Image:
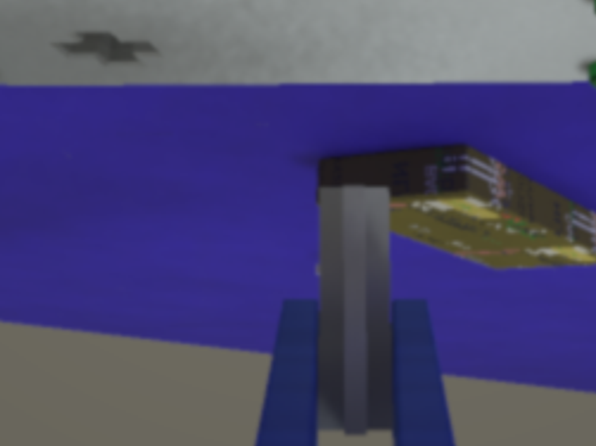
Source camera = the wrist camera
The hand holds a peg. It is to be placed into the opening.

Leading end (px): (354, 187)
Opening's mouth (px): (107, 50)
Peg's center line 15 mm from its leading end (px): (354, 323)
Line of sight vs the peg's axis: 87.8°
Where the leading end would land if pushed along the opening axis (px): (356, 141)
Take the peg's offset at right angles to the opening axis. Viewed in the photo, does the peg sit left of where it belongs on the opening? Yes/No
No
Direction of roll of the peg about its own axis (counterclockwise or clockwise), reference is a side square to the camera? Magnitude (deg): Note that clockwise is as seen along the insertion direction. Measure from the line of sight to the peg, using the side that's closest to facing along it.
0.2° clockwise
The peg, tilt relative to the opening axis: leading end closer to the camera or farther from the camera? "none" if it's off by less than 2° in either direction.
Closer
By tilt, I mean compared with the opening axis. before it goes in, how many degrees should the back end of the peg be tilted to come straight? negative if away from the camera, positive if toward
+9.4°
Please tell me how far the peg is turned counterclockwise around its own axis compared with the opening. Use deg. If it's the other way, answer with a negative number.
-9.9
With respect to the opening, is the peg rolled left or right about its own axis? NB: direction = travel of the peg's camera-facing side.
Right
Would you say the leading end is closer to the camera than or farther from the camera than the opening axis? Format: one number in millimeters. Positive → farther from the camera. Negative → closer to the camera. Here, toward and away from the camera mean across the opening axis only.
27.6
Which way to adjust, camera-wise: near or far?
Near.
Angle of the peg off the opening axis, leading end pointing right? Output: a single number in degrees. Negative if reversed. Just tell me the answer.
-4.0
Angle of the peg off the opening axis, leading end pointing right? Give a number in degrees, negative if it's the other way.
-4.0
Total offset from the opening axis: 39.2 mm
